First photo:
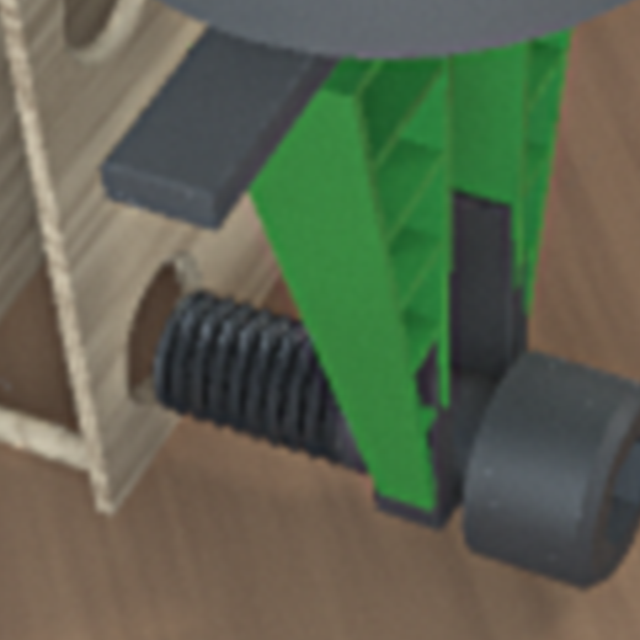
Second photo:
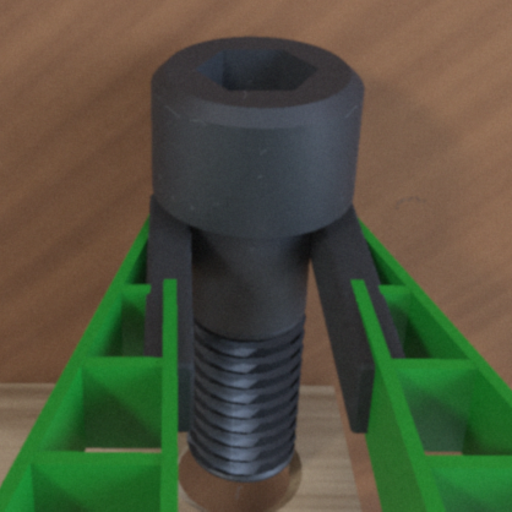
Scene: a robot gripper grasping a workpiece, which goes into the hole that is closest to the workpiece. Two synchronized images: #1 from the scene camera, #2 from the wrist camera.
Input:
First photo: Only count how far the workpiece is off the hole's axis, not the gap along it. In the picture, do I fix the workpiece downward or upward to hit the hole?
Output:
Fix it upward in the picture.
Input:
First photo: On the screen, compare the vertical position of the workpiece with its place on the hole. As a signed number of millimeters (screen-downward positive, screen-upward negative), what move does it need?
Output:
-2.0 mm
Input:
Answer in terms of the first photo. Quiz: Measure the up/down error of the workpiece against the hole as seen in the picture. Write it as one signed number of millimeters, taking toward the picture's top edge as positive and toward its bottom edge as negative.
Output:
-2.0 mm
